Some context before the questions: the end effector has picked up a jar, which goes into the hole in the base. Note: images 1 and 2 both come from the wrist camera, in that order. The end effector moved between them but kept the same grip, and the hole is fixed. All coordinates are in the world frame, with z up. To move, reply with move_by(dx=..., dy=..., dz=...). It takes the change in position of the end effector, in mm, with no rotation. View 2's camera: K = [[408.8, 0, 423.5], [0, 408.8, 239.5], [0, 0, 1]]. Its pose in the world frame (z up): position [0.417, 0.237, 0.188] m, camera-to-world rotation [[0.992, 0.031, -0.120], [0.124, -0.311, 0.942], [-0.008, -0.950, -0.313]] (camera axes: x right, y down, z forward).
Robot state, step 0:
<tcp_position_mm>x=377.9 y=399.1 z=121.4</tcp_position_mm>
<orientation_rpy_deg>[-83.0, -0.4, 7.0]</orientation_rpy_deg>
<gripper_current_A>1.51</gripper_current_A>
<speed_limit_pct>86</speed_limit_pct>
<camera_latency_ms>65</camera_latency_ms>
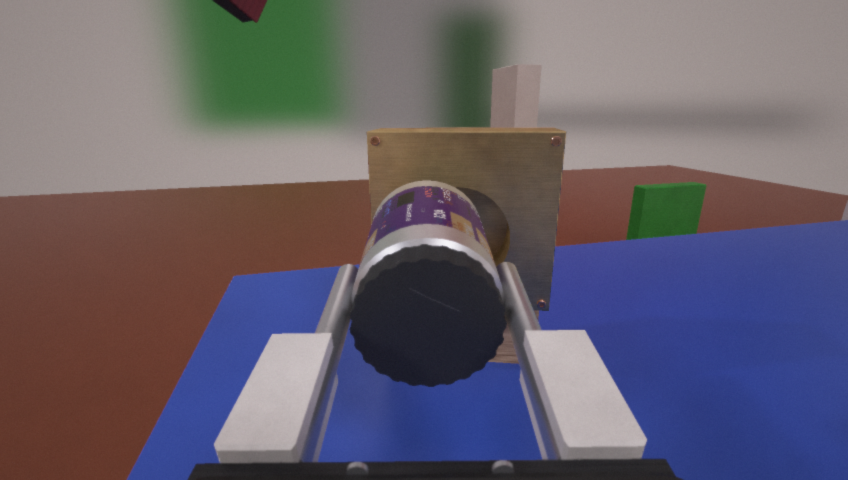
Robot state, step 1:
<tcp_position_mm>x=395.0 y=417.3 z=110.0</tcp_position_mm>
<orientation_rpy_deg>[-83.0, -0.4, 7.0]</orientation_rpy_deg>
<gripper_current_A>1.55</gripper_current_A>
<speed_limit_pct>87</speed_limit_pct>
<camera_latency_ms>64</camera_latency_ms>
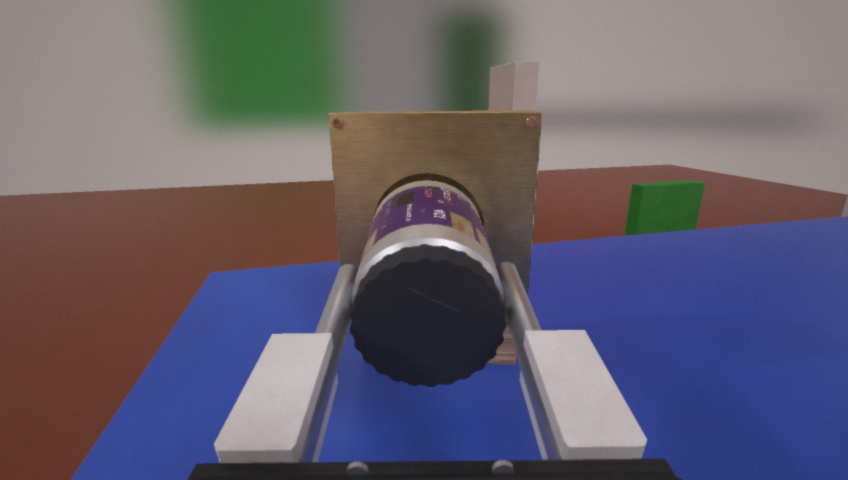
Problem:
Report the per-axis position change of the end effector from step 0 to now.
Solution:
x=17.1 y=18.2 z=-11.4
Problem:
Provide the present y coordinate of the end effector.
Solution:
417.3 mm
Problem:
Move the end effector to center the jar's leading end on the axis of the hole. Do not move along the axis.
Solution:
move_by(dx=0.0, dy=0.0, dz=0.0)
